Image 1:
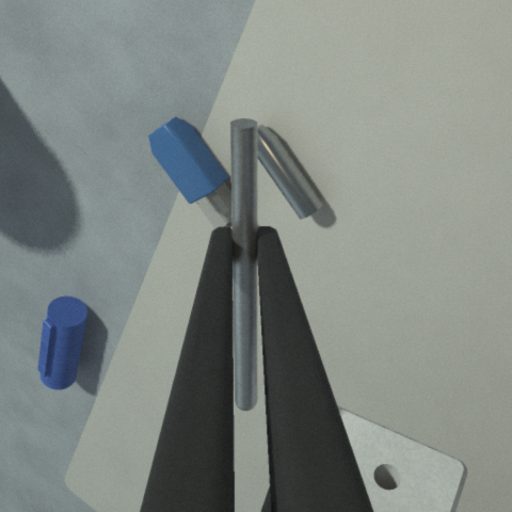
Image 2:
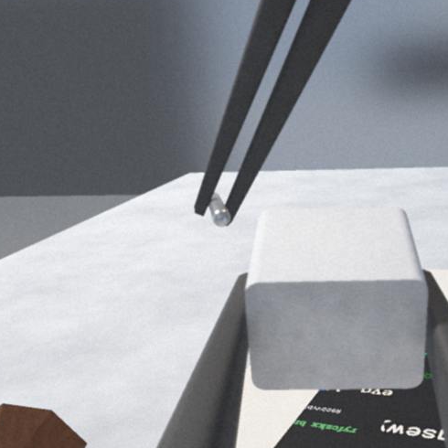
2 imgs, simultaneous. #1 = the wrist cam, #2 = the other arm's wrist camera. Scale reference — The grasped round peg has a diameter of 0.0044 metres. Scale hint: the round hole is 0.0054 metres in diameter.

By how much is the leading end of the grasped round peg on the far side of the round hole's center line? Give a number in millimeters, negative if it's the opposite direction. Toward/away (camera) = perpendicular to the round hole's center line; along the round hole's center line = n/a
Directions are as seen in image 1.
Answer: 0.9
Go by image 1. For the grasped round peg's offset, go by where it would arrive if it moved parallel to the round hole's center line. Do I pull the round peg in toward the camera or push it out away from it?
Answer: Pull it in toward the camera, 0.9 mm.
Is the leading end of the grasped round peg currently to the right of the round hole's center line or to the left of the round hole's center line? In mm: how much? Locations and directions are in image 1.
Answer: 29.3 mm left
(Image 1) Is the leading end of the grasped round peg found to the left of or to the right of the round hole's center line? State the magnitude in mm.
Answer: 29.3 mm left
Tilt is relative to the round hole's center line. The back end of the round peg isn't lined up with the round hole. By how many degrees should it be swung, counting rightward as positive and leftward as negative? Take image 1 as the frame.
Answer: +7°
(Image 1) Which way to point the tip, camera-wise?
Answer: Away from the camera.
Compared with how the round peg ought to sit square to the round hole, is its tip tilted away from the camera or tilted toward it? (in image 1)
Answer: Toward it
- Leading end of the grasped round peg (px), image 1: (246, 408)
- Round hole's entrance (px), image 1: (387, 476)
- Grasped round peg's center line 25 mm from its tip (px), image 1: (245, 298)
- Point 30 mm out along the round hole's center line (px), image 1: (414, 398)
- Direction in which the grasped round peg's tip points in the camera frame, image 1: [0.01, 0.90, 0.44]
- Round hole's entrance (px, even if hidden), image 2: (343, 259)
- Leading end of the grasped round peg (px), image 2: (221, 219)
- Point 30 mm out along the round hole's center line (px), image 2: (339, 207)
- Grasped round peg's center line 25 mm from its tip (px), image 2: (217, 209)
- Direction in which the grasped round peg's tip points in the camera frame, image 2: [0.17, 0.15, -0.97]
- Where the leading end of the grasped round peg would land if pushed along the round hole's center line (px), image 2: (215, 240)
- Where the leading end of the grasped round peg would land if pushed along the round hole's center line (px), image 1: (244, 437)
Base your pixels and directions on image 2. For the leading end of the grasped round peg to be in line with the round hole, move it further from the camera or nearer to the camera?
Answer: Further
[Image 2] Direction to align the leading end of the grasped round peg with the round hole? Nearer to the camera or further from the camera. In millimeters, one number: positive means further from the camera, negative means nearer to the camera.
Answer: 1.2
